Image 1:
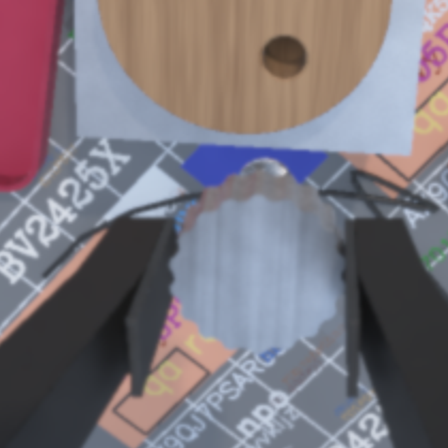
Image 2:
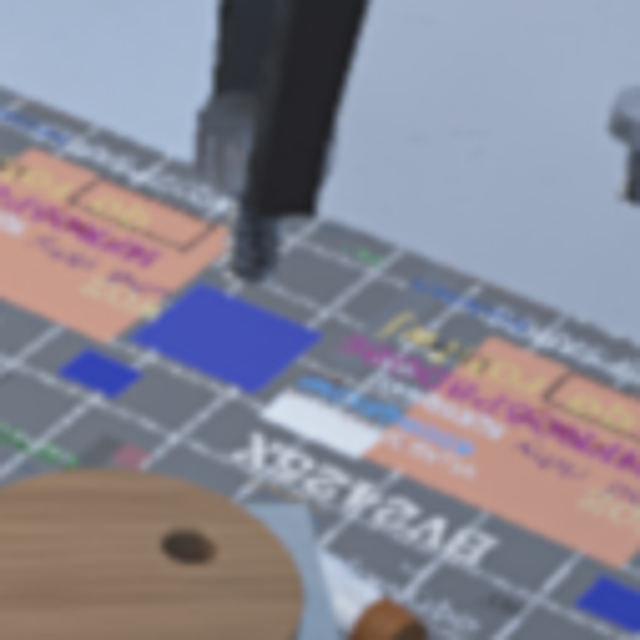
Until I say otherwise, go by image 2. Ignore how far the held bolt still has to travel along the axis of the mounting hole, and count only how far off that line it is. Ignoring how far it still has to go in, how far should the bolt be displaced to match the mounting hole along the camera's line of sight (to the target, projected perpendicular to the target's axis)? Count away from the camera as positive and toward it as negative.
-0.9 mm

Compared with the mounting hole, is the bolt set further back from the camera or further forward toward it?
Further back

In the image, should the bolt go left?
Yes

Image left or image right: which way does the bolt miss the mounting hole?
Image right

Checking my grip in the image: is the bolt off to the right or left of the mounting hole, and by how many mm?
Right, 3.6 mm
